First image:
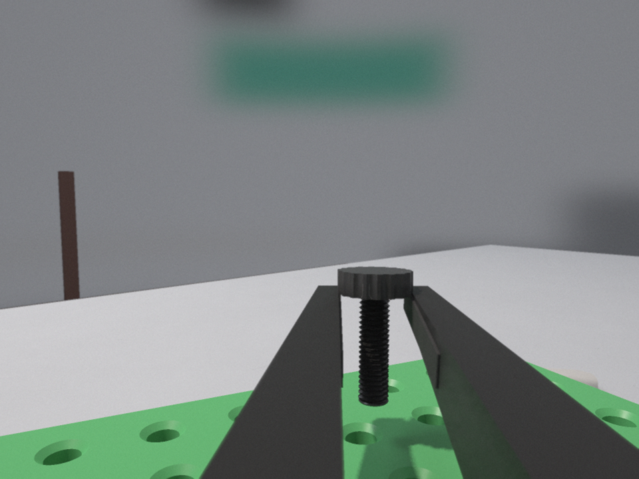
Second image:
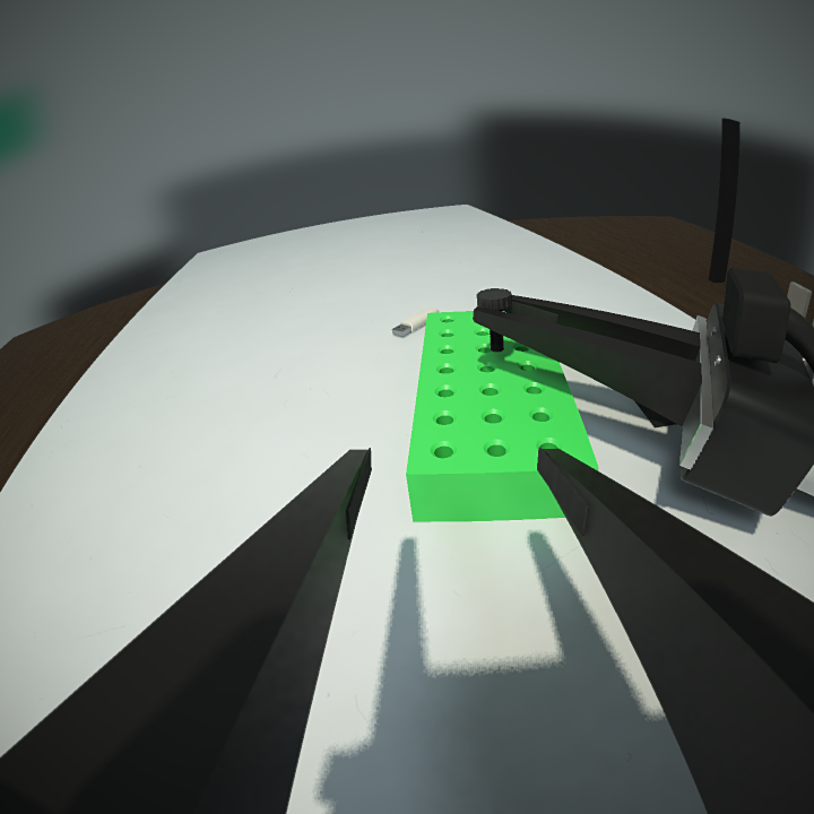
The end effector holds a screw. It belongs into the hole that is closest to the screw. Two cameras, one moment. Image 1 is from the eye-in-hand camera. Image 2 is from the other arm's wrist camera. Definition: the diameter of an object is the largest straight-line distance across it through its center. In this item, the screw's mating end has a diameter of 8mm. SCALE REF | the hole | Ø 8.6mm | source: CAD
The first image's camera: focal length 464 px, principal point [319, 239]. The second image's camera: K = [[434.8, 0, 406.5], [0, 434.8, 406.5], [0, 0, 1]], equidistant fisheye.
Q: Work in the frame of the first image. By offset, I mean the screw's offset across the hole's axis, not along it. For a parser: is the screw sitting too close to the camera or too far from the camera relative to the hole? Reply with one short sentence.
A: It is too close to the camera.
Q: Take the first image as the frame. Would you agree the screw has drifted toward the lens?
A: Yes
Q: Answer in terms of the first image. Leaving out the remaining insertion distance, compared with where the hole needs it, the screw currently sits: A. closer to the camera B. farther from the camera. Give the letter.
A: A
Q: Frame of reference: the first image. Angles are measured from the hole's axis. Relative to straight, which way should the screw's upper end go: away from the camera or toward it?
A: Its upper end should go toward the camera.
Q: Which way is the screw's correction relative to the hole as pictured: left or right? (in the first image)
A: Left
